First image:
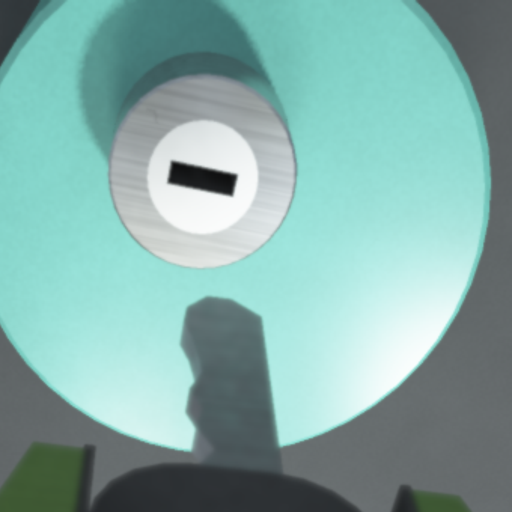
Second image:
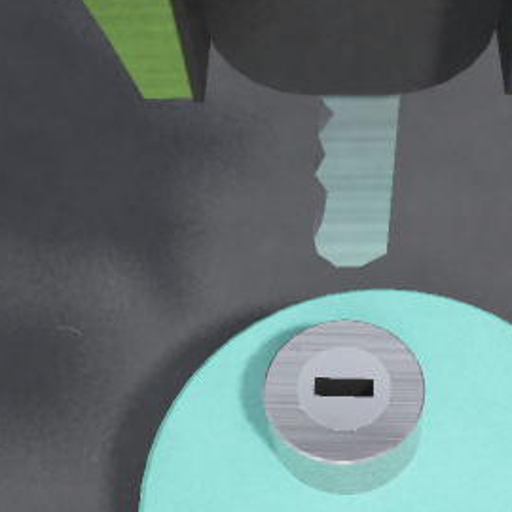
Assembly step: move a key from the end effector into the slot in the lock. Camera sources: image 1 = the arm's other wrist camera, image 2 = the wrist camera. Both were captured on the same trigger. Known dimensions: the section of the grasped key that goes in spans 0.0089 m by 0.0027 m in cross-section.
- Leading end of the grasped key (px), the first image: x=217, y=308
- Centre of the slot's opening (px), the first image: x=202, y=178
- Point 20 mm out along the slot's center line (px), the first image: x=204, y=233
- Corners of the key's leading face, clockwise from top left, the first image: x=207, y=295, x=231, y=298, x=227, y=321, x=203, y=318
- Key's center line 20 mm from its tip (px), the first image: x=224, y=415
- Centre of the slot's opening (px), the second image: x=343, y=387
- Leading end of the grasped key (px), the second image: x=348, y=257
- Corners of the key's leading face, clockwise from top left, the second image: x=337, y=247, x=359, y=247, x=359, y=266, x=337, y=266
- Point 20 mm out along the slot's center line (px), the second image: x=340, y=320
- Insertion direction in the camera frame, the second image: [0.03, 0.53, 0.85]
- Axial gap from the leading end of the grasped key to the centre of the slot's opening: 37.0 mm
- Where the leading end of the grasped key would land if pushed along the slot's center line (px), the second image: x=353, y=396
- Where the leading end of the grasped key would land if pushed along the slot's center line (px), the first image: x=211, y=192

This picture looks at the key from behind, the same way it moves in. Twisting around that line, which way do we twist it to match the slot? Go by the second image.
Clockwise.

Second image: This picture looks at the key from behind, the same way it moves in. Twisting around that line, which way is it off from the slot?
Counterclockwise.

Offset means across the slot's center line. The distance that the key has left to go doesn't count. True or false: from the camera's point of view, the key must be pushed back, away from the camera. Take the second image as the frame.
True

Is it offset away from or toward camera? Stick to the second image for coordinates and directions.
Toward

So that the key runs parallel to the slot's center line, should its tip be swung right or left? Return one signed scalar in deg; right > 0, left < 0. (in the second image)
1.4

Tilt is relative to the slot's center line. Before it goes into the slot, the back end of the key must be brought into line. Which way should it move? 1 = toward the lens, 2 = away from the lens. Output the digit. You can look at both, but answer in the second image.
2

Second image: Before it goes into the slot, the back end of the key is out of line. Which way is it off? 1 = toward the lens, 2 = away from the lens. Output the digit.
1
